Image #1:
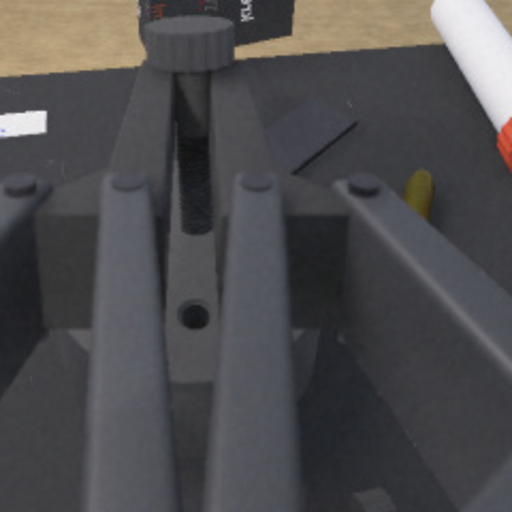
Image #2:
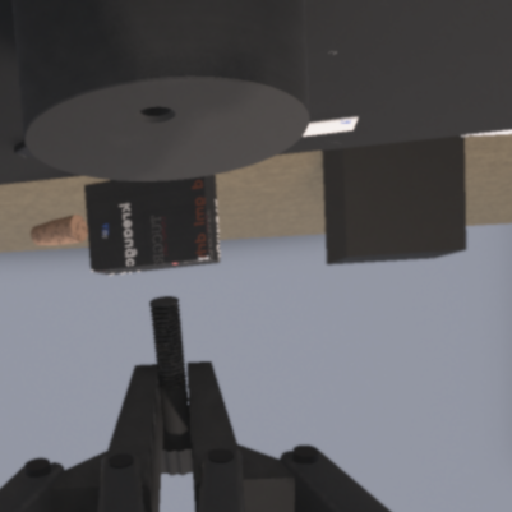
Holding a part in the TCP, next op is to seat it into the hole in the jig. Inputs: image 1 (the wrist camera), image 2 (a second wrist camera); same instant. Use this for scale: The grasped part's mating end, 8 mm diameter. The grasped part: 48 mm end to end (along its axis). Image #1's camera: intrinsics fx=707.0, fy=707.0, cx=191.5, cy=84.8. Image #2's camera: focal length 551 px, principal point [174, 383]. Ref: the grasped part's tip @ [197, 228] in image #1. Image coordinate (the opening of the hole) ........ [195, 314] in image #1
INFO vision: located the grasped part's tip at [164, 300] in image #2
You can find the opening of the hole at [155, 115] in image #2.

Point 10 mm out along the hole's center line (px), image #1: [195, 292]
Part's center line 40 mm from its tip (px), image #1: [190, 62]
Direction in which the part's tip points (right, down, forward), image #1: [0.04, 0.96, 0.28]
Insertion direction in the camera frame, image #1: [0.01, 0.80, 0.59]
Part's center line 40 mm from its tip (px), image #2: [177, 432]
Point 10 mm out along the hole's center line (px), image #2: [158, 152]
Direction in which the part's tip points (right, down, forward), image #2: [-0.09, -0.90, -0.42]
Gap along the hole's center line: 51.7 mm
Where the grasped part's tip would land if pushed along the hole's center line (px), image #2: [150, 94]
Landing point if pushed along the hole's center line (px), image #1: [198, 356]
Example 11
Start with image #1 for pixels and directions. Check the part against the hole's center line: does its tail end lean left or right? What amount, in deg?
Left, 1 degree
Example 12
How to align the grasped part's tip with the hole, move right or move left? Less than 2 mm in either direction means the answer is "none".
none
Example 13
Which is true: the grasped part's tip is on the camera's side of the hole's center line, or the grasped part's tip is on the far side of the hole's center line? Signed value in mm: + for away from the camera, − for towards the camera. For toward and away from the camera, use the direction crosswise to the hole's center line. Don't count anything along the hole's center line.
-13.6
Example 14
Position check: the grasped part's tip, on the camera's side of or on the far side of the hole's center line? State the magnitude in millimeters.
Camera's side, 13.6 mm
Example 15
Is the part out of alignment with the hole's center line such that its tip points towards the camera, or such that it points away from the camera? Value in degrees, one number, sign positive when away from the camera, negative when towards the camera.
-20
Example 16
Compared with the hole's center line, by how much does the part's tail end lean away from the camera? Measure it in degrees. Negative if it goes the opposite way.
20
